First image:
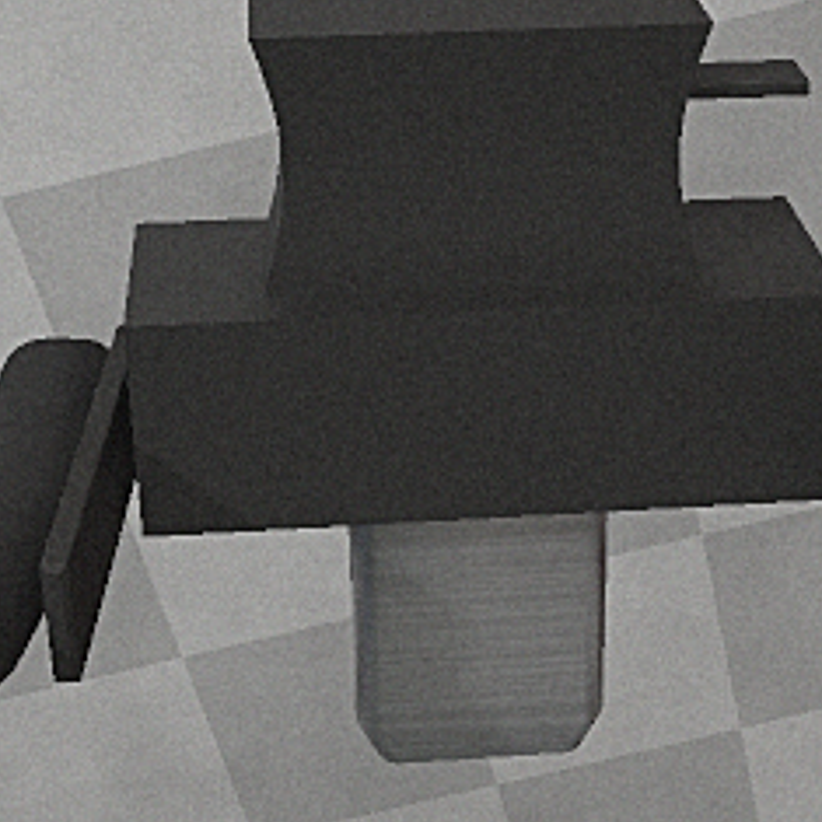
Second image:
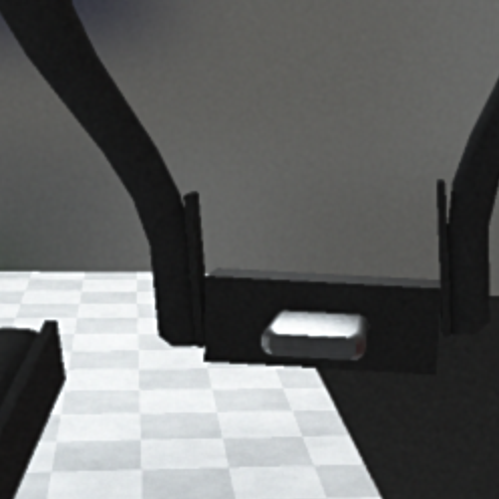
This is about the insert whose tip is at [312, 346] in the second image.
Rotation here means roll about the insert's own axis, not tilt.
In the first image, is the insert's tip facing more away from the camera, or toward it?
Away
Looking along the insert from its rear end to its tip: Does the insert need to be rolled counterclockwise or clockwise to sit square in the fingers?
Clockwise
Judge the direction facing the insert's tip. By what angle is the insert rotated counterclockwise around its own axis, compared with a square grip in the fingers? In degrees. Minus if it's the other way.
-6
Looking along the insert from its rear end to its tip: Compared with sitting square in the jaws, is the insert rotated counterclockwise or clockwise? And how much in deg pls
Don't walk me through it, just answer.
6° counterclockwise
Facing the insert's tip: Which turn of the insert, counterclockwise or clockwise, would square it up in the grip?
Counterclockwise
